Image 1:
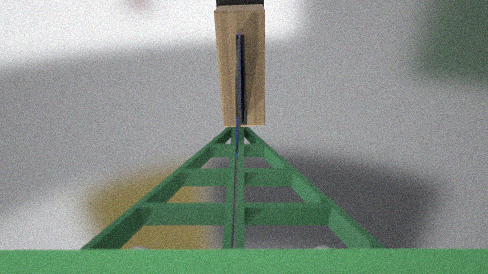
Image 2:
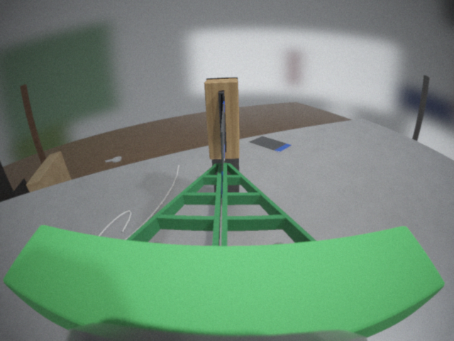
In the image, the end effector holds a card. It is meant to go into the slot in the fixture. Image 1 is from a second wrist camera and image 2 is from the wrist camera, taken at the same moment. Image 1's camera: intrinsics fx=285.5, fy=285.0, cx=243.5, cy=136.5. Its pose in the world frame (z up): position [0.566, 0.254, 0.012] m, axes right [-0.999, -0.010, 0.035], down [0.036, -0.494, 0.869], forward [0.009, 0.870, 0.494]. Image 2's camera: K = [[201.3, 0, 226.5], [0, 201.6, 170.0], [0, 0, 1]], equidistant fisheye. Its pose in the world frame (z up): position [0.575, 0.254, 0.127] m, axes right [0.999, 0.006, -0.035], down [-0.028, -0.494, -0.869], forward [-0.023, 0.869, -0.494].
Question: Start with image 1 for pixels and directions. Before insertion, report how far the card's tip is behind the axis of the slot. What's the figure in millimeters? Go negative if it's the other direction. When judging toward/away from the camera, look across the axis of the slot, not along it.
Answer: -6
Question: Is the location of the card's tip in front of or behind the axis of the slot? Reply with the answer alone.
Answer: in front
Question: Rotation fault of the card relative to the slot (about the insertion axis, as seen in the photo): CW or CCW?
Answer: CW
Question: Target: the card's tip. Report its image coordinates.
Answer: (239, 76)
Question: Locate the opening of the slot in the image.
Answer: (241, 85)
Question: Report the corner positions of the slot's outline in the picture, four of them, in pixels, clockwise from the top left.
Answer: (239, 44), (241, 43), (244, 121), (242, 121)
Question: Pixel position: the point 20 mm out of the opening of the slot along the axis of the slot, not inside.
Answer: (241, 96)
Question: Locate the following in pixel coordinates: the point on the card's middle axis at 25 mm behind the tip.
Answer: (239, 90)
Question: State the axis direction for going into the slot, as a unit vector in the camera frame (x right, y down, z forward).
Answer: [0.00, -0.49, 0.87]
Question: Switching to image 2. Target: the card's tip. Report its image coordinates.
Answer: (224, 129)
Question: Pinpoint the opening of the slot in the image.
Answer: (222, 123)
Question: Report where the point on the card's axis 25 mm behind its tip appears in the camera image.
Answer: (223, 139)
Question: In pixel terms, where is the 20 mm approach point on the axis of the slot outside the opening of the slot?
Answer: (222, 130)
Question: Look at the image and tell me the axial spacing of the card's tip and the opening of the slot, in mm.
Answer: 0
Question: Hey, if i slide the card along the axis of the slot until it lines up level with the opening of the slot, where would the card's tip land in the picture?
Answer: (224, 129)
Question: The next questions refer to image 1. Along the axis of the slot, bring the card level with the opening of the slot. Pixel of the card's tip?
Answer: (239, 76)
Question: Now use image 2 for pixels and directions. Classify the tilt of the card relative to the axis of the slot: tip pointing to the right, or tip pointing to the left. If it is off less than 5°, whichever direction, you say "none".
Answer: none
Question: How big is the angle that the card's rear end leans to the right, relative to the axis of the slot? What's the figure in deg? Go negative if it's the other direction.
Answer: 0
